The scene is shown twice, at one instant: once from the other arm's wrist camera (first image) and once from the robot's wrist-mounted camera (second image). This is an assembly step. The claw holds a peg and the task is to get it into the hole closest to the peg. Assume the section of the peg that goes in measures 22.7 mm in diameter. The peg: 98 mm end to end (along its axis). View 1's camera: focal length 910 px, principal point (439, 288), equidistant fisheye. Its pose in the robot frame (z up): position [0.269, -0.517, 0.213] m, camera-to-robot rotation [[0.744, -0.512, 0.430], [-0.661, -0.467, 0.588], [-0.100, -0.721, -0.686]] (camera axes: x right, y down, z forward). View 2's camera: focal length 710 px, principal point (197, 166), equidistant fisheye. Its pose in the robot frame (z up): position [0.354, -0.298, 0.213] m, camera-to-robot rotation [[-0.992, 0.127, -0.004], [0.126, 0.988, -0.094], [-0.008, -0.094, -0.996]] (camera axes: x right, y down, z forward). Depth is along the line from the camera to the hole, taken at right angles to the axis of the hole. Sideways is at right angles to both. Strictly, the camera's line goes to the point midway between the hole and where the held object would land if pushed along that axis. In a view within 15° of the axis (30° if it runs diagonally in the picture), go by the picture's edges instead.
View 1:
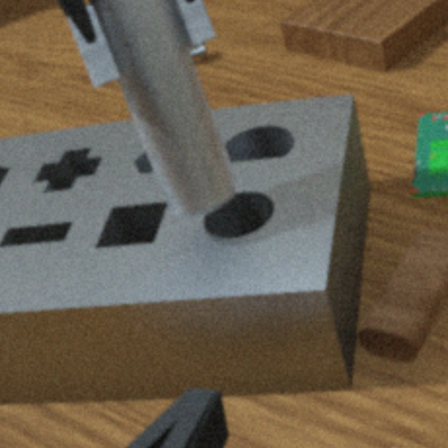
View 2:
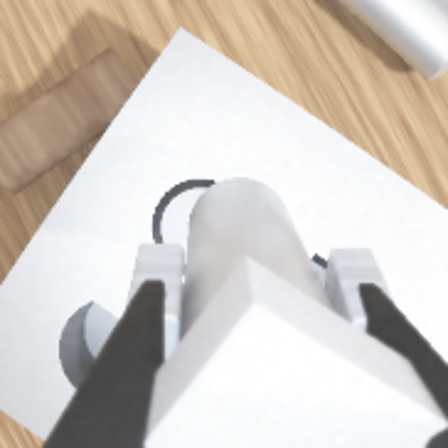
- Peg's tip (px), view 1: (206, 203)
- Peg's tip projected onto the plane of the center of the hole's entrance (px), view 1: (214, 226)
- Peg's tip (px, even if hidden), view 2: (239, 224)
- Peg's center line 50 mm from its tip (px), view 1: (148, 52)
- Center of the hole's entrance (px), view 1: (238, 214)

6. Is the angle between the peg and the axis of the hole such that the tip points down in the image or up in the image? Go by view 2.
Up

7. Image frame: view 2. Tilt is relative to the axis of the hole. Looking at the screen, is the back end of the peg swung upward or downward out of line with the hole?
downward
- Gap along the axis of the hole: 9.5 mm
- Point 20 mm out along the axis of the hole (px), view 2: (199, 225)
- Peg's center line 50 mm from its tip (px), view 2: (254, 309)
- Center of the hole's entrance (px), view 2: (200, 226)
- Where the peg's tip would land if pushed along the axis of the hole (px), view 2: (237, 225)

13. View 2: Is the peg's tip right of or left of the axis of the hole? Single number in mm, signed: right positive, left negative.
+8.8

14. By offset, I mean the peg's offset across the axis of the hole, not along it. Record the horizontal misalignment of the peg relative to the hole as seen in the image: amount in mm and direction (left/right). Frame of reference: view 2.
8.8 mm right
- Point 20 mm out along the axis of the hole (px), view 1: (223, 163)
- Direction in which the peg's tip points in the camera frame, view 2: [0.01, -0.19, 0.98]

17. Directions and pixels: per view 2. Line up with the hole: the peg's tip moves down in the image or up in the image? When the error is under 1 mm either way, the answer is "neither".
neither

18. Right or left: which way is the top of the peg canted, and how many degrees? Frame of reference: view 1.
Left, 4 degrees

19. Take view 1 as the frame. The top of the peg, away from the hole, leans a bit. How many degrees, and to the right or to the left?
4° to the left
